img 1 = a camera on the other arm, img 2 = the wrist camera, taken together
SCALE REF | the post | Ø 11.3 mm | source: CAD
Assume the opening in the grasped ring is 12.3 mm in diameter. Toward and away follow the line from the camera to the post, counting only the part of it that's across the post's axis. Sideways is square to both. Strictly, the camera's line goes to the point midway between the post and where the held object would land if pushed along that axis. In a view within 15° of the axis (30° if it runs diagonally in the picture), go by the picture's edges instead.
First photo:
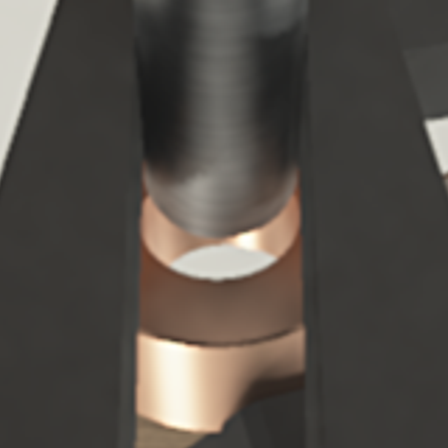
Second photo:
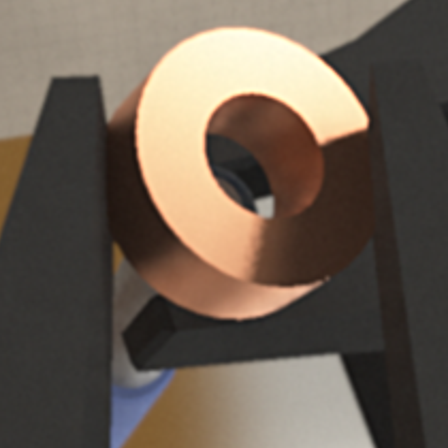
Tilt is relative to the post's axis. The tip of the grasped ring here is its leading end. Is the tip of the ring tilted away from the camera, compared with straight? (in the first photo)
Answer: Yes

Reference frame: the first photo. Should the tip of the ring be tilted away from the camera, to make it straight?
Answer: No

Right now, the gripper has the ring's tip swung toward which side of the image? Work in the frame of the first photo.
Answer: Left

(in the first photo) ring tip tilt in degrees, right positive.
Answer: -2
